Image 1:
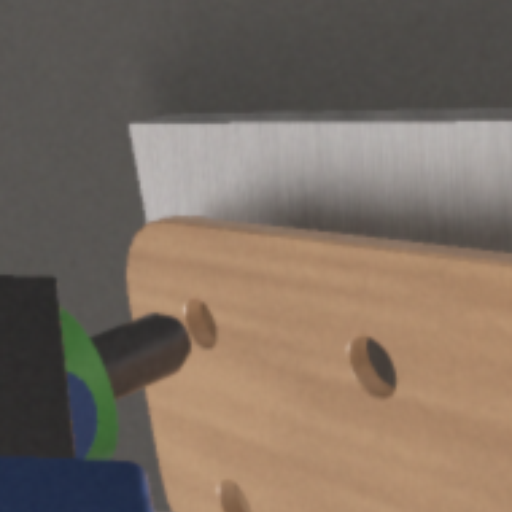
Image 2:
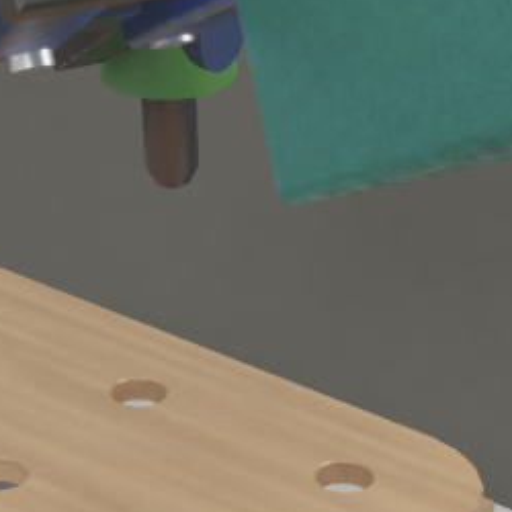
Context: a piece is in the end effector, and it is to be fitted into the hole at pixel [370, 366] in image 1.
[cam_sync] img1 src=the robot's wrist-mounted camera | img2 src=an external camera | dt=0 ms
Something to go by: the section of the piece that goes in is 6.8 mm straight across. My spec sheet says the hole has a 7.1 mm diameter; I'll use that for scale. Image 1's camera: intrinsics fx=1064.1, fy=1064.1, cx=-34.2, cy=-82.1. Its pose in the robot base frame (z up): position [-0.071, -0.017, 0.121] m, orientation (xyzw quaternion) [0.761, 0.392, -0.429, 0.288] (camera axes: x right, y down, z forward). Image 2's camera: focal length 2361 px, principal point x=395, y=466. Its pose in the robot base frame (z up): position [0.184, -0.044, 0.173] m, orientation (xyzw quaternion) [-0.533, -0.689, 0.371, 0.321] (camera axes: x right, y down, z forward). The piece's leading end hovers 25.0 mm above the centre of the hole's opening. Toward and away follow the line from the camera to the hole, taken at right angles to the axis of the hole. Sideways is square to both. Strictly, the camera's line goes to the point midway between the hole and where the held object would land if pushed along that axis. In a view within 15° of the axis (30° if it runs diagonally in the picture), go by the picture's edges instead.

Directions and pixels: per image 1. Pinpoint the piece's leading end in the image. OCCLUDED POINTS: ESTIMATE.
x=177, y=336

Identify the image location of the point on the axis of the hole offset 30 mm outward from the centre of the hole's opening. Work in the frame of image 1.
x=174, y=450

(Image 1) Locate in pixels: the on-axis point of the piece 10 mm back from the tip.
x=105, y=367

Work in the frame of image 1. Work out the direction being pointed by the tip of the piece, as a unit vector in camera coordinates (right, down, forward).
[0.87, -0.15, 0.47]

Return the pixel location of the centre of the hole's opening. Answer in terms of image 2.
x=138, y=391

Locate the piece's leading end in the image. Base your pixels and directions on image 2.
x=172, y=179

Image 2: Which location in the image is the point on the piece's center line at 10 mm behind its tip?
x=169, y=106

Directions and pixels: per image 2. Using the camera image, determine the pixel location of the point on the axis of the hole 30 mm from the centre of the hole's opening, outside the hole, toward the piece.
x=136, y=174

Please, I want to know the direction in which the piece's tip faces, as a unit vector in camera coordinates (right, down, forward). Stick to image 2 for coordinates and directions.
[-0.02, 0.84, 0.55]

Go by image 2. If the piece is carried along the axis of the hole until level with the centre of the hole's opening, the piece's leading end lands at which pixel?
x=172, y=355

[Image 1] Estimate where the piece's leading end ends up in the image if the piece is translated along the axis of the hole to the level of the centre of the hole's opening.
x=336, y=279

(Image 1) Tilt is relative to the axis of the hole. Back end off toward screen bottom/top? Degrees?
Toward screen bottom, 2°

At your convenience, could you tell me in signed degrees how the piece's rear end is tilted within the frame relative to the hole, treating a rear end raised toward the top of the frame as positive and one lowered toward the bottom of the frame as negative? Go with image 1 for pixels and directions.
-2°

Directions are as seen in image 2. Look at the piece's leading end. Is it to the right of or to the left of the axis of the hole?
right
